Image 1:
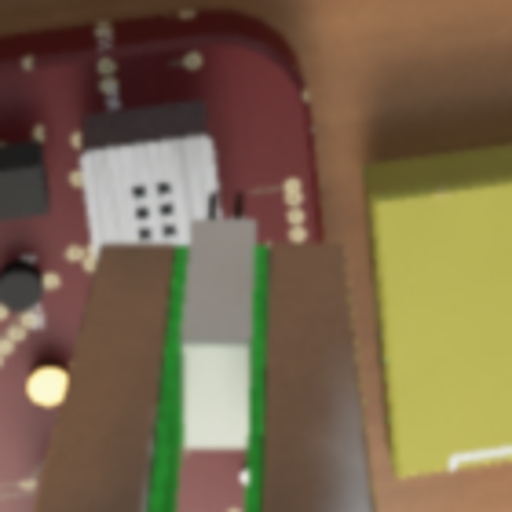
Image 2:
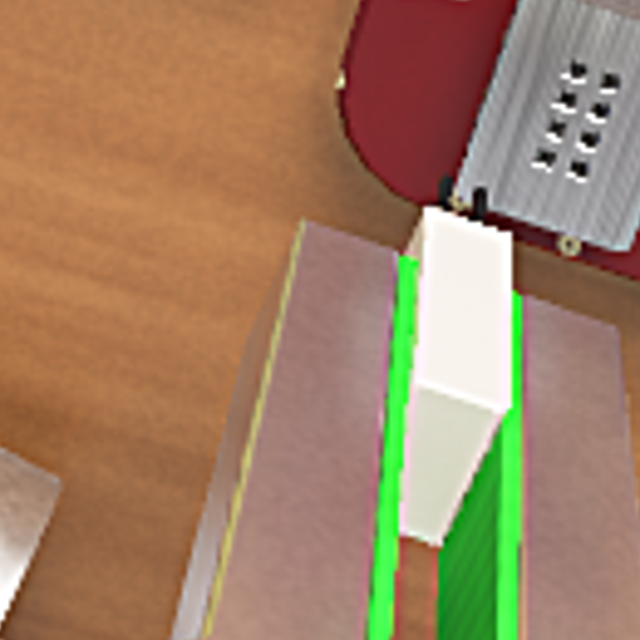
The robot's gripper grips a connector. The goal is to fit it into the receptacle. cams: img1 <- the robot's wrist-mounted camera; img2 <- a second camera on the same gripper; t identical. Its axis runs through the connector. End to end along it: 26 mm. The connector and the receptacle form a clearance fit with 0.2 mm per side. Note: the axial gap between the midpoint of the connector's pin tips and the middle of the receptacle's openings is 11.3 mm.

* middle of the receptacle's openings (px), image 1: (155, 221)
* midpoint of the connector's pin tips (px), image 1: (227, 229)
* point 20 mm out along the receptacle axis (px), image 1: (165, 334)
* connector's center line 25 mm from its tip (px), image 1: (217, 390)
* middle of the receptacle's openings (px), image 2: (577, 121)
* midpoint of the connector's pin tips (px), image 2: (442, 229)
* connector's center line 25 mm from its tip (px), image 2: (428, 455)
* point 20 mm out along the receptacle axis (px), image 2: (546, 271)
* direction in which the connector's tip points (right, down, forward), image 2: [0.00, -0.36, 0.93]
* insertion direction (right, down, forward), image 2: [0.11, -0.34, 0.93]
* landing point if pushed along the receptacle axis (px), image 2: (465, 148)
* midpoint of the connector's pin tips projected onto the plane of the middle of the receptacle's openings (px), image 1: (218, 170)

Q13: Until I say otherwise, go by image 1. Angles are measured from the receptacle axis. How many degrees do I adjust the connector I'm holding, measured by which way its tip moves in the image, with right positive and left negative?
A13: -7°

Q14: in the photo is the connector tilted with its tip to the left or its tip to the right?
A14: right

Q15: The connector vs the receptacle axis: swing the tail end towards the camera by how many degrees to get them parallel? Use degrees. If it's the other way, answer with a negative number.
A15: 1

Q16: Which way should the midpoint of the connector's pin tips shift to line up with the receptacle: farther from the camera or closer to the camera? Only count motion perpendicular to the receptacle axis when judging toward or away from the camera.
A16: farther

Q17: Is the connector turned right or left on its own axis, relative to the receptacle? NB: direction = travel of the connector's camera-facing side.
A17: right

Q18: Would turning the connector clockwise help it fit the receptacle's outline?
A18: No.

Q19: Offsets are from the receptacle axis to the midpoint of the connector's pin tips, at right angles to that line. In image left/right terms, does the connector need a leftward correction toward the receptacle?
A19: Yes
